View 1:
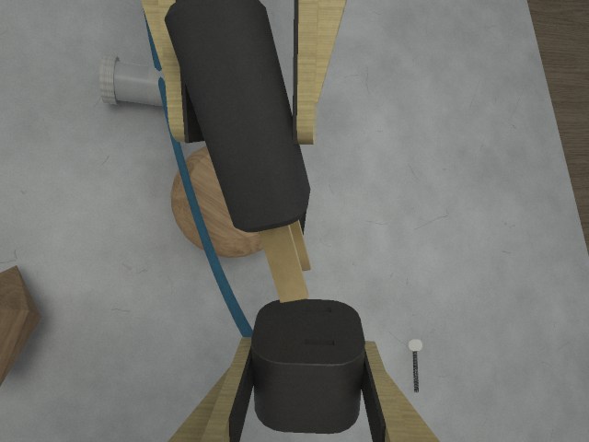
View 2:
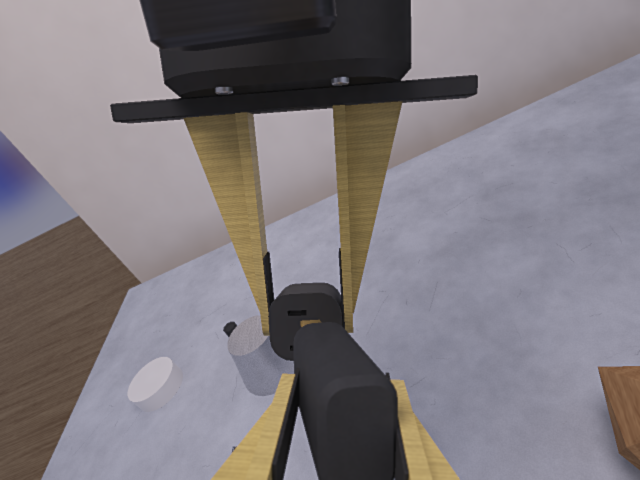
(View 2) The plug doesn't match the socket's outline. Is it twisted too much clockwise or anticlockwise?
clockwise

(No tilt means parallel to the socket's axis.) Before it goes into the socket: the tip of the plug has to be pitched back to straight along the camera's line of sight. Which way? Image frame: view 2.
Toward the lens

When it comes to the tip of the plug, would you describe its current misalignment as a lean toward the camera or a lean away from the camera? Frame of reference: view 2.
Away

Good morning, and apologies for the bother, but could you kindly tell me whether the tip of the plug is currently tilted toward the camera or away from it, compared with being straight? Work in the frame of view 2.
Away

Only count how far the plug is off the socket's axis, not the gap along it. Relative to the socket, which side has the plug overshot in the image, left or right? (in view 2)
Right

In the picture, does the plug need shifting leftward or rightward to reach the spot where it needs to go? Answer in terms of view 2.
It needs shifting leftward.

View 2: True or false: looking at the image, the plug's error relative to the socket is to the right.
True

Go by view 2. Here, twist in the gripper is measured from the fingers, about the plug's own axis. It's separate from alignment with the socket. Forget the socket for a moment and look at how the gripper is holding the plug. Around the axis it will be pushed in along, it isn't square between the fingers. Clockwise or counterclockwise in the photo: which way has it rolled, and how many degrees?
counterclockwise, 2.4 degrees

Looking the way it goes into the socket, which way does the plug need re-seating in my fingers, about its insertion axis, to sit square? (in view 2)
Clockwise

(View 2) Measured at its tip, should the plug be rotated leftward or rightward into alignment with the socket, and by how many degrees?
Rightward, 13.1°
